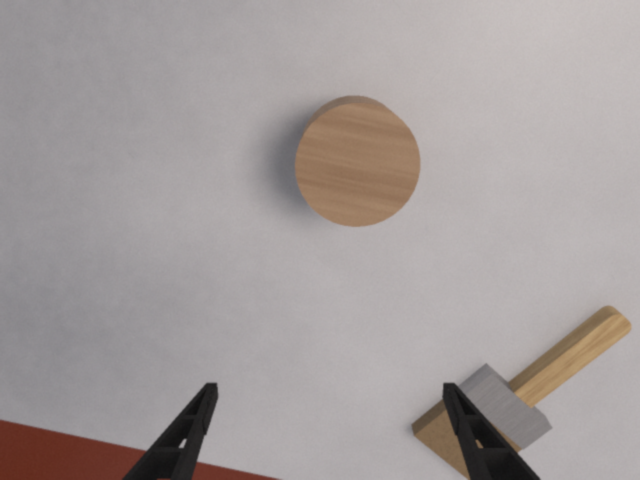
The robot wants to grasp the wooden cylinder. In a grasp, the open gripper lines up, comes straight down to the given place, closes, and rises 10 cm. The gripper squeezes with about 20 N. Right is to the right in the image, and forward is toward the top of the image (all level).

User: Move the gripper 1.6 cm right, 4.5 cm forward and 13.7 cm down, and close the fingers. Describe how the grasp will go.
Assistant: It's held firmly, and lifts cleanly.

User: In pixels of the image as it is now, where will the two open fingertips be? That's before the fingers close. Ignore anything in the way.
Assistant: (289, 174) and (426, 173)
